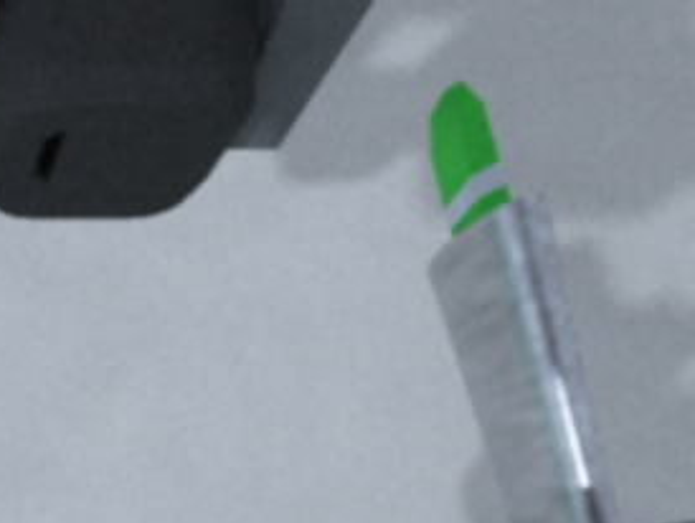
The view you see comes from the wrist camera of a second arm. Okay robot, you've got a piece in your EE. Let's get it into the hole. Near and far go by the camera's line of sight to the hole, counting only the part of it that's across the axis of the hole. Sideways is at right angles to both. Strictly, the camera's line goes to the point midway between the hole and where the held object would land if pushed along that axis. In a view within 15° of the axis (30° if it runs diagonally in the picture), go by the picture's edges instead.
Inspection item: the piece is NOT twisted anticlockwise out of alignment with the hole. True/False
False
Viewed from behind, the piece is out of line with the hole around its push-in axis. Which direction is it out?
Counterclockwise
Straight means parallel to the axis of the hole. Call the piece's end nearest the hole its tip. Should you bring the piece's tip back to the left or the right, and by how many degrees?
The right, 12.5°
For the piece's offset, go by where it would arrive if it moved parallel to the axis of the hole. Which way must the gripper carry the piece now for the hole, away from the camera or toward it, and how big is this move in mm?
Away from the camera, 3.4 mm.
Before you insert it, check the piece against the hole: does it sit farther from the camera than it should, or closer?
Closer
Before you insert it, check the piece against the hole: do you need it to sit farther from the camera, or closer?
Farther
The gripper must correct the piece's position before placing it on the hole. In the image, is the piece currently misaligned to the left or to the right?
To the right
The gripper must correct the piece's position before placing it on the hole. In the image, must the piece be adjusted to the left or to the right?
To the left
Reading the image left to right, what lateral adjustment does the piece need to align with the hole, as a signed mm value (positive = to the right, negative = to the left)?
-31.6 mm
